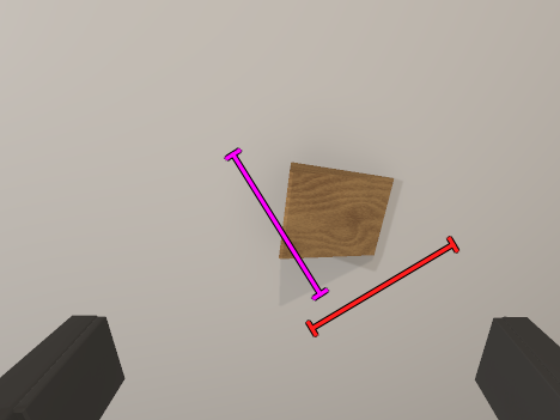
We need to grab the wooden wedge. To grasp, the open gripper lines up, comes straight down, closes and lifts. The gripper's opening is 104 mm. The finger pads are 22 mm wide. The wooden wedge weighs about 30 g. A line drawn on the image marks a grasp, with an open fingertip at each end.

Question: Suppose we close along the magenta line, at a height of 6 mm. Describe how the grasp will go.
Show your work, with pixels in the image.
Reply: Open fingertips: [233, 154] and [320, 294]
Way in: clear.
The fingers overlap it by 23 mm from their tips.
They meet a corner or a slope.
That's too steep for friction to hold.
Answer: It slips out as the fingers close.
